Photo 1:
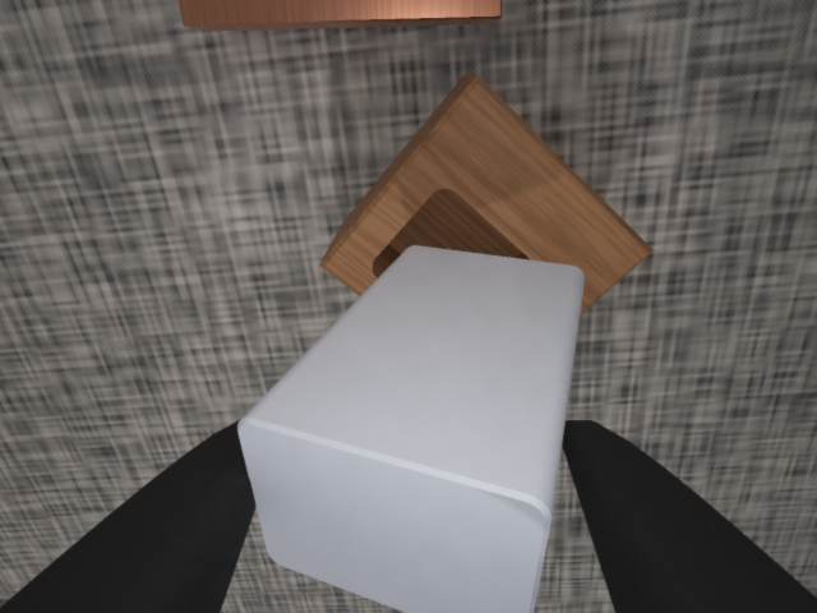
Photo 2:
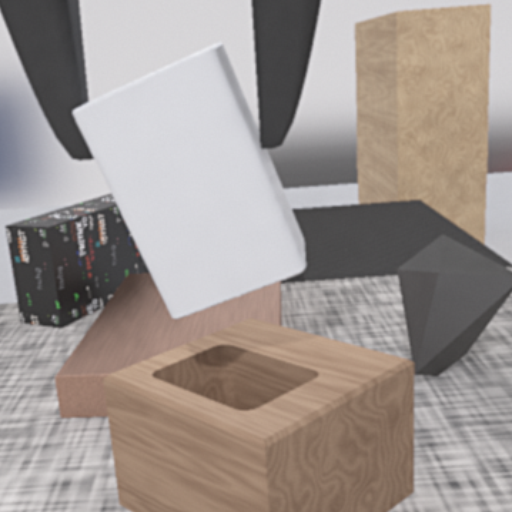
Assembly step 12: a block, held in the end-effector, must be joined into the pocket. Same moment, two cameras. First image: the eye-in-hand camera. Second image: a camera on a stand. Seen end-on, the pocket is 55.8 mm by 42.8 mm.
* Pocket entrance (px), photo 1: (460, 275)
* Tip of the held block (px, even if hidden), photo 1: (486, 313)
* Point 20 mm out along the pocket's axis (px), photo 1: (464, 297)
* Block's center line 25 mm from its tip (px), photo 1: (464, 359)
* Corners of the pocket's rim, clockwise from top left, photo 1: (443, 181), (554, 281), (474, 355), (365, 269)
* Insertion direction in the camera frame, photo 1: [0.03, -0.43, 0.90]
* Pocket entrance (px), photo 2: (233, 374)
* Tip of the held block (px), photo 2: (240, 278)
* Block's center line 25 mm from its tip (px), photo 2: (214, 218)
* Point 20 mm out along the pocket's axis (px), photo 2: (230, 325)
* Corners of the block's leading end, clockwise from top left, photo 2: (186, 284), (302, 239), (304, 271), (173, 320)
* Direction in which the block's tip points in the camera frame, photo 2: [0.40, 0.87, 0.30]
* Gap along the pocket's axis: 38 mm
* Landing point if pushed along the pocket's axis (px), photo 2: (247, 370)
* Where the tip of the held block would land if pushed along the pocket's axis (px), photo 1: (474, 268)
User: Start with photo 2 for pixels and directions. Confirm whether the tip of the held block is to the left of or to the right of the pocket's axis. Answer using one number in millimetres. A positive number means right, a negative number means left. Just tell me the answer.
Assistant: +5
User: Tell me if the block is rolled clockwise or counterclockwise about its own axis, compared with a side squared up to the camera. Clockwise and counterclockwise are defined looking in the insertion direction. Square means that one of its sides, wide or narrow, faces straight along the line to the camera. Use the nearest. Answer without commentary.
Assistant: Clockwise
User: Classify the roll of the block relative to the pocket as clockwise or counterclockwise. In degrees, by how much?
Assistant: 41° counterclockwise
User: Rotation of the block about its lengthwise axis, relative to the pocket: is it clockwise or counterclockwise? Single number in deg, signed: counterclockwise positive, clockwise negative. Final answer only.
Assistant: +41
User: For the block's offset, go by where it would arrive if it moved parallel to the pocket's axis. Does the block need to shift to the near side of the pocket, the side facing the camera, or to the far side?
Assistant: near
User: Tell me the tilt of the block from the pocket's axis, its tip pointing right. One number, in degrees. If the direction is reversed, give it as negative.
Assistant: +19
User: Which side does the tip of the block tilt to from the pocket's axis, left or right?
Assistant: Right
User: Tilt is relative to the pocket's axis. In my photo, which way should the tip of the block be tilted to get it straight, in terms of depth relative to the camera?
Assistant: Toward the camera
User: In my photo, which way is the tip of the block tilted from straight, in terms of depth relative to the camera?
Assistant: Away from the camera
